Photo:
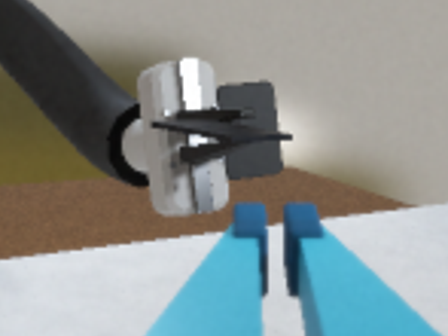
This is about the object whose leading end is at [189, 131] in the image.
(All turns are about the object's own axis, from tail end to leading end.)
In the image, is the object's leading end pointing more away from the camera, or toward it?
toward
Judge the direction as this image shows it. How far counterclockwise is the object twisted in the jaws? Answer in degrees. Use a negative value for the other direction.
-16
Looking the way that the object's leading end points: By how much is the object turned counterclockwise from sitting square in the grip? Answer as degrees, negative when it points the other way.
16
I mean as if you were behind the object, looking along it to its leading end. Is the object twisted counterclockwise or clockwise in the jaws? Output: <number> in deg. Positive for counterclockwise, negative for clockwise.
16
